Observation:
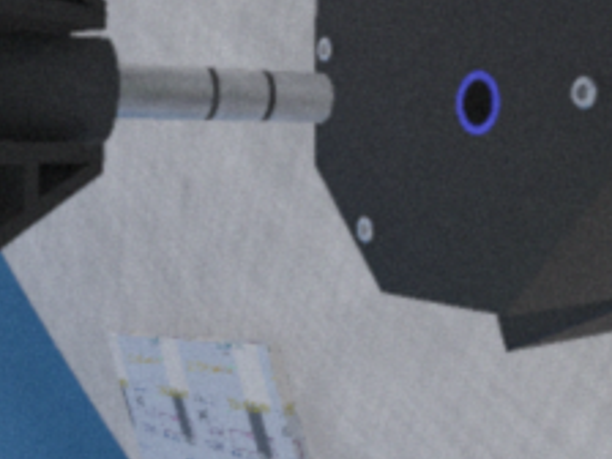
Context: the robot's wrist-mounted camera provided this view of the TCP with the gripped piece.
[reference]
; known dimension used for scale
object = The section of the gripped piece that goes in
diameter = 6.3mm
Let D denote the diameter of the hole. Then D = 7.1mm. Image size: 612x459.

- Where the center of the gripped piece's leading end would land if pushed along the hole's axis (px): (477, 104)
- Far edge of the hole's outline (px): (462, 102)
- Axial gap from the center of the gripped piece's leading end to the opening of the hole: 25.7 mm
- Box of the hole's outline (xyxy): [462, 78, 494, 127]
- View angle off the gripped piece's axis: 58 degrees
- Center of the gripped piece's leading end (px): (325, 98)
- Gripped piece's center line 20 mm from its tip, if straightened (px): (182, 92)
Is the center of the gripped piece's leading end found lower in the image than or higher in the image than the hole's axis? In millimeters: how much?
0.3 mm lower
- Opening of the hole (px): (477, 102)
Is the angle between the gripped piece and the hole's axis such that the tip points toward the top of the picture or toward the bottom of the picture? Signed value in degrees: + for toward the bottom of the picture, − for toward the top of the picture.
0
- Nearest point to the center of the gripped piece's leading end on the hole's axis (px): (325, 95)
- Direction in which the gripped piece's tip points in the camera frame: [0.75, 0.00, 0.66]
